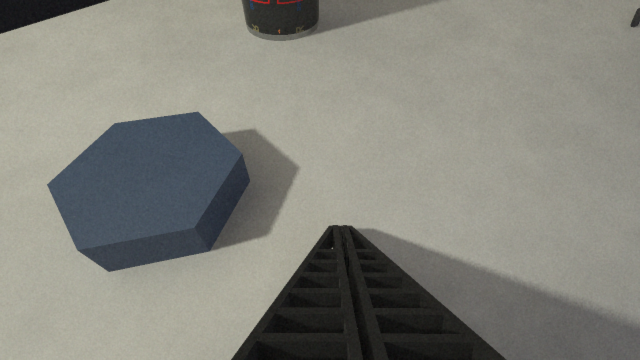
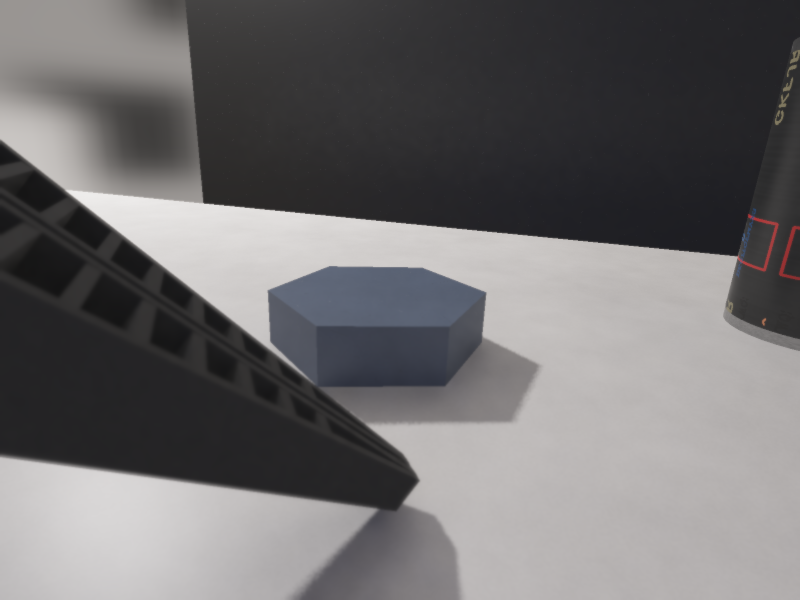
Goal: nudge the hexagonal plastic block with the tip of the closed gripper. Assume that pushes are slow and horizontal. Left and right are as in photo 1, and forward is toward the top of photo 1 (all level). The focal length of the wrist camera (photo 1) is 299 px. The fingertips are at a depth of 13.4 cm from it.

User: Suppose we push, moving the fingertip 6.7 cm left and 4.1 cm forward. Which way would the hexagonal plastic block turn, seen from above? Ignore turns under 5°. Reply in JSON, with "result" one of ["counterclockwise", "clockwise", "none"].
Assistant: {"result": "counterclockwise"}

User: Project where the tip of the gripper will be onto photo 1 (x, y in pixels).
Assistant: (212, 165)

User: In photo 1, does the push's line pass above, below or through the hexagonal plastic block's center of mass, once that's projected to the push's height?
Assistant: Above it

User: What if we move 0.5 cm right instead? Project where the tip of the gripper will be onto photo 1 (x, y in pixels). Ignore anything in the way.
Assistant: (352, 234)

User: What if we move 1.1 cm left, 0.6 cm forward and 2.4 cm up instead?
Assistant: (315, 191)
